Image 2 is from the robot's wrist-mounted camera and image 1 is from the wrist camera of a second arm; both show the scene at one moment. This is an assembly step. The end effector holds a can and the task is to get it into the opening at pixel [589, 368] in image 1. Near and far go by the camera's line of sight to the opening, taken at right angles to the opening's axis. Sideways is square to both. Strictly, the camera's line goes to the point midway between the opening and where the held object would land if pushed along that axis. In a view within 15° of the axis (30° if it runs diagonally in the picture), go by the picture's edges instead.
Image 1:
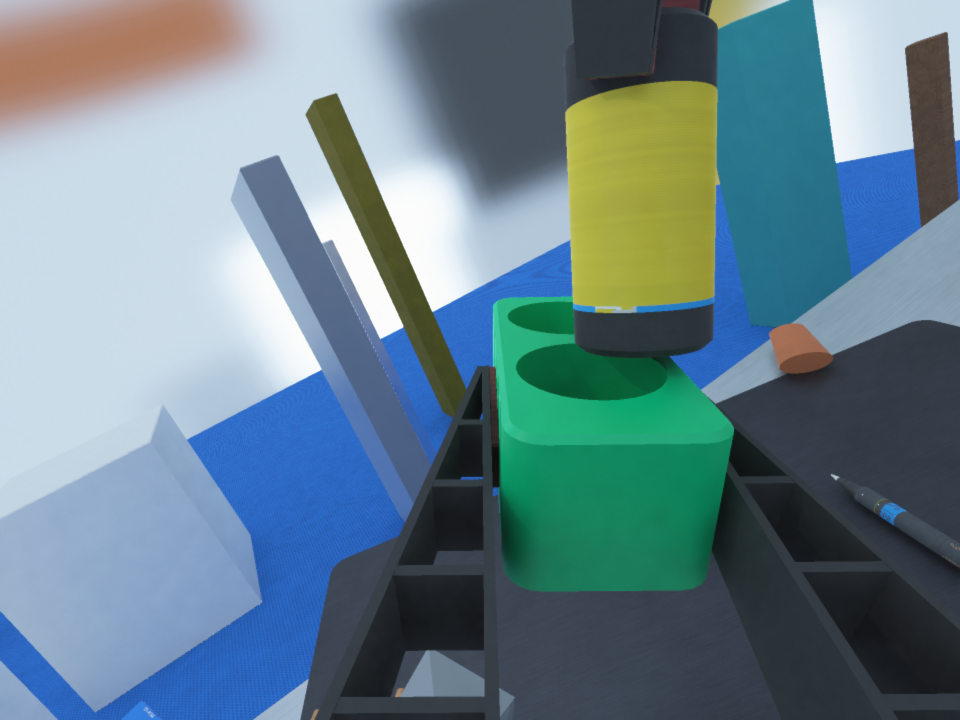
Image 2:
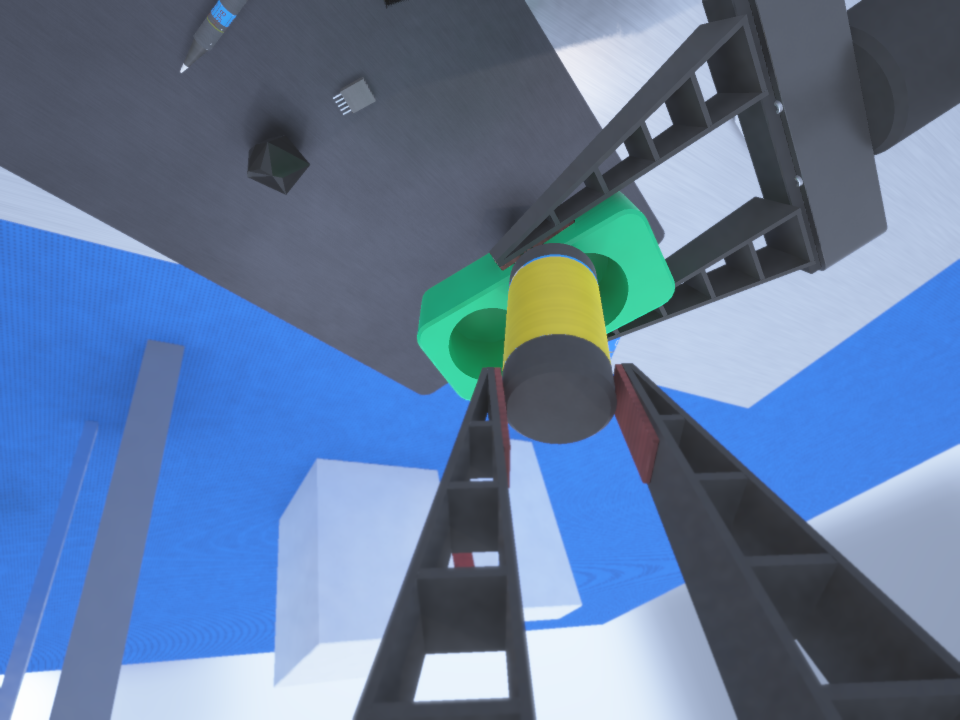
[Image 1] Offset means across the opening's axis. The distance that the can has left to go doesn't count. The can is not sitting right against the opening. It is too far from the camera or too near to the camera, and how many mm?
Too far from the camera, by 11 mm.
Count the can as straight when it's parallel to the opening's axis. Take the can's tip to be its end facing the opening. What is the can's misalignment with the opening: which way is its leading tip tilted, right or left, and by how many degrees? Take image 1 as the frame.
Right, 6.1 degrees
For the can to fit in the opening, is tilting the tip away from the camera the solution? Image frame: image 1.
Yes
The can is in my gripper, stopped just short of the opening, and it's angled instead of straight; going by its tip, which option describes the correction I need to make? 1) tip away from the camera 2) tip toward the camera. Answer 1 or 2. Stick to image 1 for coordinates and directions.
1
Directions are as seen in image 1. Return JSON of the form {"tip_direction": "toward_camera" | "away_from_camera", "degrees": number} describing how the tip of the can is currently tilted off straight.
{"tip_direction": "toward_camera", "degrees": 8.9}
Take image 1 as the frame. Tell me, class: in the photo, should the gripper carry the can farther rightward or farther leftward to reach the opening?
It should carry it farther leftward.
